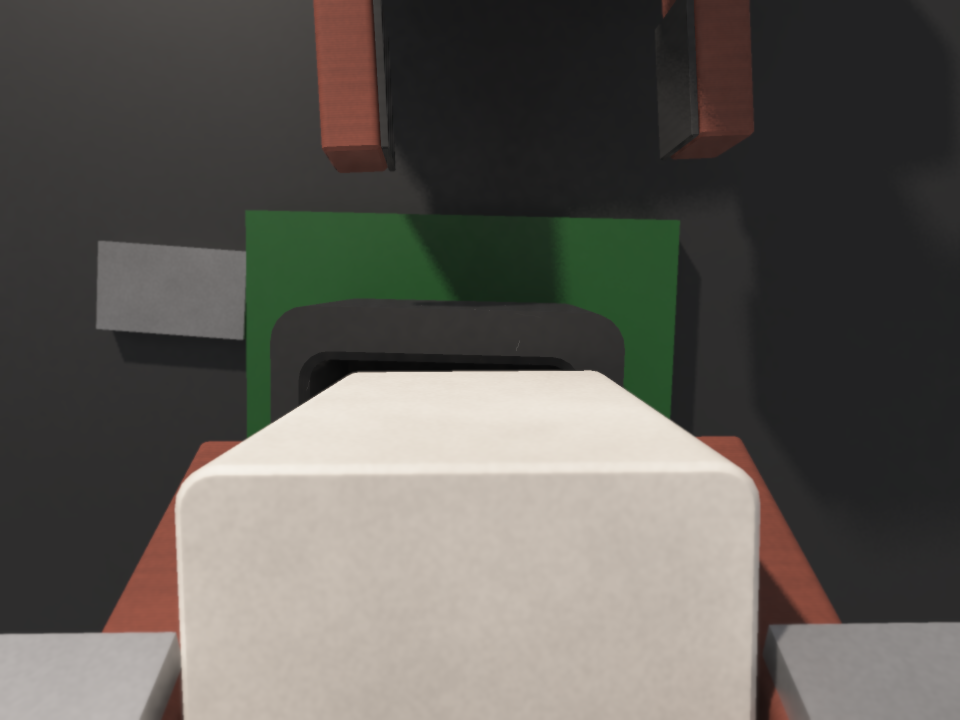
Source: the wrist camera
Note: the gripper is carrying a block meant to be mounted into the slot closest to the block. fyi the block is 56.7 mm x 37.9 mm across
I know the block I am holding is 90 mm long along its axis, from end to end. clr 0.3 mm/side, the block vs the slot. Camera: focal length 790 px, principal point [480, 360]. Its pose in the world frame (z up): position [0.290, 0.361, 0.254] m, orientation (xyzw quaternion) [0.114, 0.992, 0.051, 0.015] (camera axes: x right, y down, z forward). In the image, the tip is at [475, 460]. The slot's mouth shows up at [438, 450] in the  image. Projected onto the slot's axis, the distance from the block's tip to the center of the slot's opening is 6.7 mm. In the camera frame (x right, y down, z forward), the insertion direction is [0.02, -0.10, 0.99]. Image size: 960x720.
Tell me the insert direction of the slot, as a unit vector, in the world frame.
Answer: [0.00, 0.00, -1.00]

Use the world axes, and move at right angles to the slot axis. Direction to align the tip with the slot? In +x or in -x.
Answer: +x

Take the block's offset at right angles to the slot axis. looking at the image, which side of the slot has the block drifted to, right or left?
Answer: right

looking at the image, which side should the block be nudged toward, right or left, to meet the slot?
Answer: left

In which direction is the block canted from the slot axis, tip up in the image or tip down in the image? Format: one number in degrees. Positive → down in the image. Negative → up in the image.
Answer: 1

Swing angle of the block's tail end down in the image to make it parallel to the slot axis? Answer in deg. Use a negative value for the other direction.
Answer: 1

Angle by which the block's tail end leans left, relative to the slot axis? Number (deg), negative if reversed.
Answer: -1

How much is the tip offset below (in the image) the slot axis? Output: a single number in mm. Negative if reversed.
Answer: 0.6

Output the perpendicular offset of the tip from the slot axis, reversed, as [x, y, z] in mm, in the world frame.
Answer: [8.0, -2.5, 0.0]

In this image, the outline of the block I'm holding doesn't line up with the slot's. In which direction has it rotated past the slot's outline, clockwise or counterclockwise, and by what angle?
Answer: Counterclockwise, 2°.

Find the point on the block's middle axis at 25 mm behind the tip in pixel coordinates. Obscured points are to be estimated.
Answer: [474, 490]

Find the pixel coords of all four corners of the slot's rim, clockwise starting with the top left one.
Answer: [307, 359], [572, 366], [566, 540], [307, 532]

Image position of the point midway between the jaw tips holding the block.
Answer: [472, 497]

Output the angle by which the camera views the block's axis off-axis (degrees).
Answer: 12

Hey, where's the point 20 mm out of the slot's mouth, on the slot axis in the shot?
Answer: [431, 473]

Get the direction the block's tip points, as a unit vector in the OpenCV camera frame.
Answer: [0.00, -0.09, 1.00]

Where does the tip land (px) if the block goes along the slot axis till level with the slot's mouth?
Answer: [476, 453]
